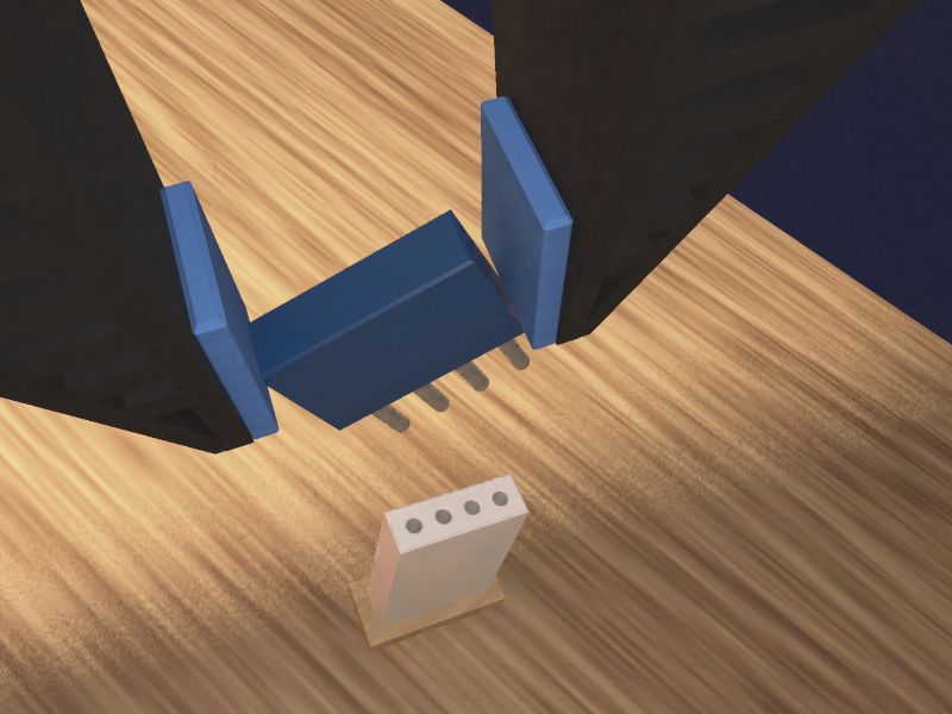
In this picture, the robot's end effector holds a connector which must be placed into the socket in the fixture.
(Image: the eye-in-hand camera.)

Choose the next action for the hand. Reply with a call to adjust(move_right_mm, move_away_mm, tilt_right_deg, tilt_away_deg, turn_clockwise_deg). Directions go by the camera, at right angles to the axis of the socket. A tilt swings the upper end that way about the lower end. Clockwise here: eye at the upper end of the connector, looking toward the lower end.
adjust(4.7, 9.9, 25, 21, -3)
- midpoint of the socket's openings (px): (458,511)
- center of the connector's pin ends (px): (460,393)
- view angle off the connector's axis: 29.4°
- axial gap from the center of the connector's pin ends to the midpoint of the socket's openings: 46.8 mm
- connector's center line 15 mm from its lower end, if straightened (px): (486,310)
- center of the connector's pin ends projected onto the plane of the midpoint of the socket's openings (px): (411,556)
